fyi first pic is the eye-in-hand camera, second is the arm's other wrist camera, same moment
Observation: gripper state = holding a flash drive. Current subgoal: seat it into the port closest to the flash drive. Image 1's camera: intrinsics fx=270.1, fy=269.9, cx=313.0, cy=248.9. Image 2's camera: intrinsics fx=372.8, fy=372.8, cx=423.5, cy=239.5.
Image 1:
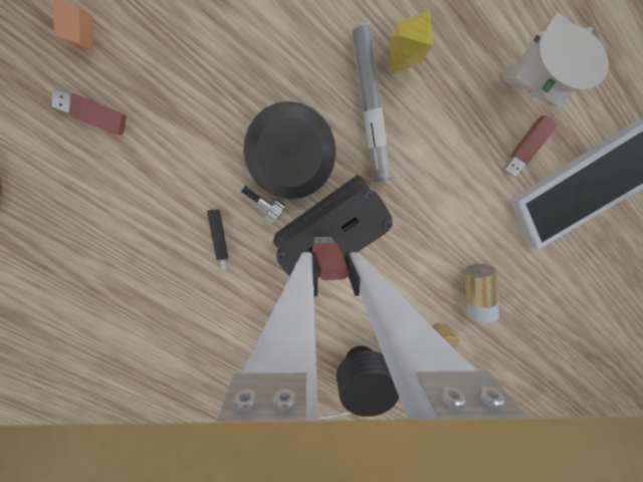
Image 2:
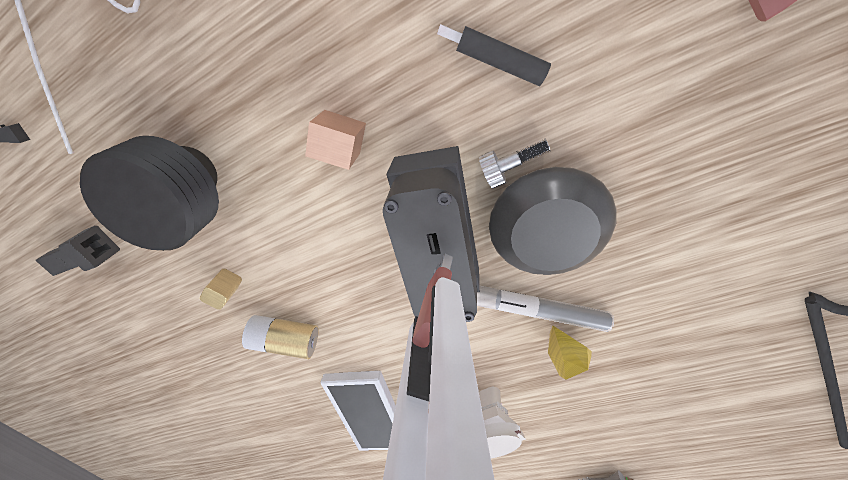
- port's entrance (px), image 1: (316,247)
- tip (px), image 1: (322,239)
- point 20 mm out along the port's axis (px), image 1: (318,258)
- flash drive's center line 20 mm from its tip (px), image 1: (327,252)
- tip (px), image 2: (443,263)
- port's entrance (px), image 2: (433,244)
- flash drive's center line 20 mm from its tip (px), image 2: (436,290)
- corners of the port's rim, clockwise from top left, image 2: (426,234), (436,232), (441,253), (431,254)
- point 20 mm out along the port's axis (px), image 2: (430,269)
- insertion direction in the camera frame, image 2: [0.10, -0.55, 0.83]
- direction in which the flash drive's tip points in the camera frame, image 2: [0.20, -0.55, 0.81]
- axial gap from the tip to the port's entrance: 6.6 mm
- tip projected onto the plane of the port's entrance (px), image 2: (444,255)
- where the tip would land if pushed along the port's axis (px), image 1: (321,236)

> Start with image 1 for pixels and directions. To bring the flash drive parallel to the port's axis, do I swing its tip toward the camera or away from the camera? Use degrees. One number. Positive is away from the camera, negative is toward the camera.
5

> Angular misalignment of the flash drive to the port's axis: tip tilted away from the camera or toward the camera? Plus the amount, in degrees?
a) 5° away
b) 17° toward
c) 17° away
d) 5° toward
d

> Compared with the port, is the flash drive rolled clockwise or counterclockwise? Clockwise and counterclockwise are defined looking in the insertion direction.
clockwise

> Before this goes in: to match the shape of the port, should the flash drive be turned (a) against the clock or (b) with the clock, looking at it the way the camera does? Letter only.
a

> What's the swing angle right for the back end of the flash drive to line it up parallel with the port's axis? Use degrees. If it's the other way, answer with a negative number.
-2

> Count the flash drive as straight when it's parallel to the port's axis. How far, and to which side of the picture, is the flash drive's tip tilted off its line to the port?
2° to the left

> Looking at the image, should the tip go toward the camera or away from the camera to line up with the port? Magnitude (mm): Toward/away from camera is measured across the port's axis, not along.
away, 6.7 mm

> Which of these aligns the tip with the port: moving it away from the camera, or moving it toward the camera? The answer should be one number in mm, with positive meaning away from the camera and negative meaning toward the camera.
6.7

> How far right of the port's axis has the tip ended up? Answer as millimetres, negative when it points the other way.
5.2

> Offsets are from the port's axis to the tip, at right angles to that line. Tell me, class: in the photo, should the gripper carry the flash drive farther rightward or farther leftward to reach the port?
It should carry it farther leftward.
